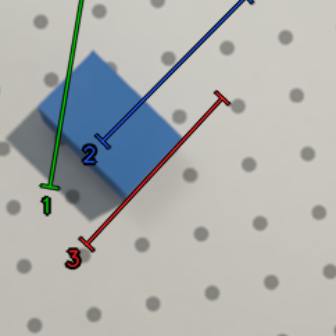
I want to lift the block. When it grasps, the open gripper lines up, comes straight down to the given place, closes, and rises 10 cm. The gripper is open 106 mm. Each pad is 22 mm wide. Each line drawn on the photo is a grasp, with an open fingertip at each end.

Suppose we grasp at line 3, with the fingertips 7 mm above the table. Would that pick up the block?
Yes.
